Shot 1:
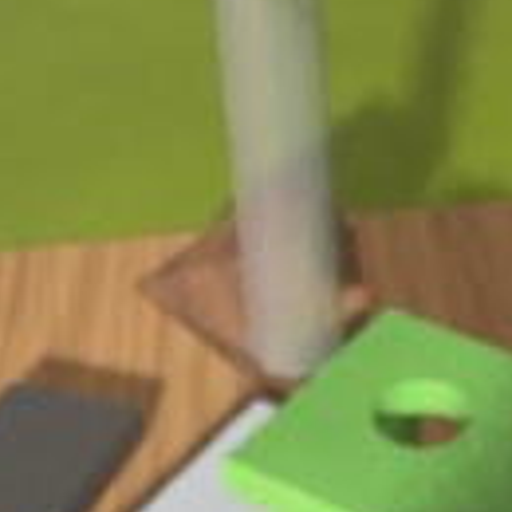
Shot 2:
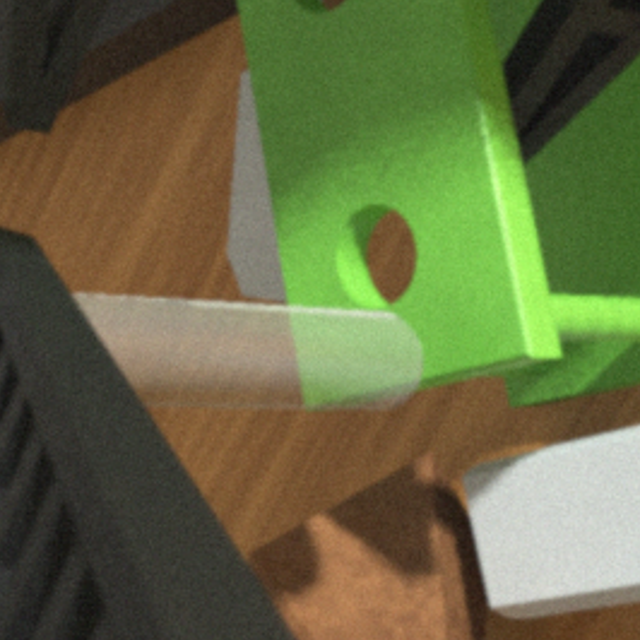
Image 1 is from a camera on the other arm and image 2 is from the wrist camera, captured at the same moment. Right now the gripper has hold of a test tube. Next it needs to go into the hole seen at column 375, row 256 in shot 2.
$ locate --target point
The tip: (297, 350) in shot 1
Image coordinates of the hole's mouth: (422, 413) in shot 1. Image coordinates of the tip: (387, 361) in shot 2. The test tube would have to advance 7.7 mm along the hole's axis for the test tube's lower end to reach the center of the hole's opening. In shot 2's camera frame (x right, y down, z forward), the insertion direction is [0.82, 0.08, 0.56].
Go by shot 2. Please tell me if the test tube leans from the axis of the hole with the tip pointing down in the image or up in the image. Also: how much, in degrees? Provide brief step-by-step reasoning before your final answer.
Tip at (387, 361)
30 mm back along its center line: (179, 353)
If it were straight, that would be at (176, 360)
The difference has a component of 7.4 px up in the image
At about 10.43 px/mm, that's 7.4 / 10.43 = 0.7 mm
Its tail end leans asin(0.7 / 30) = 1° that way, so its tip points down in the image
Final answer: Down, 1 degree
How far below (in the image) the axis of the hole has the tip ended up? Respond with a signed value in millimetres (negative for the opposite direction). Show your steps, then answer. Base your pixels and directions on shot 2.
Tip at (387, 361), hole at (375, 256)
Gap along the axis ≈ 7.7 mm
Pushed straight in, it lands at (436, 361)
Its miss has a component of 103.4 px down in the image
Scale that way ≈ 9.09 px/mm
Offset = 103.4 / 9.09 = 11.4 mm
Final answer: 11.4
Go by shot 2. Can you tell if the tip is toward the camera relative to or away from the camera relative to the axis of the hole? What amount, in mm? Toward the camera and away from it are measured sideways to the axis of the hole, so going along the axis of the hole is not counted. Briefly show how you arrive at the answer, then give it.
Shot 2: tip at (387, 361), hole at (375, 256)
Shot 1: tip at (297, 350), hole at (422, 413)
Let g be the gap along the axis, d the offset away from shot 2's camera, and s the offset downward in shot 2
s ≈ 11.4 mm
In shot 2 it looks -1.6 mm out along the axis: 0.66 g + 0.75 d - 0.03 s = -1.6
In shot 1 it looks -13.9 mm across the axis (right is positive): 0.74 d - 0.67 s = -13.9
Solving: g = 7.7 mm, d = -8.5 mm
Final answer: Toward, 8.5 mm
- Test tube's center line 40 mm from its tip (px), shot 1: (273, 38)
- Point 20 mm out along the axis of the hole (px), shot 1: (419, 272)
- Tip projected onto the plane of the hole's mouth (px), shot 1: (301, 401)
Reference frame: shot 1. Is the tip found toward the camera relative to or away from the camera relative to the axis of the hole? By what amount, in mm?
Away, 3.4 mm
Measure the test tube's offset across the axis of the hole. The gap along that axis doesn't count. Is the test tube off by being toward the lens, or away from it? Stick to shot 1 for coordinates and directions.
Away from the lens, 3.4 mm.
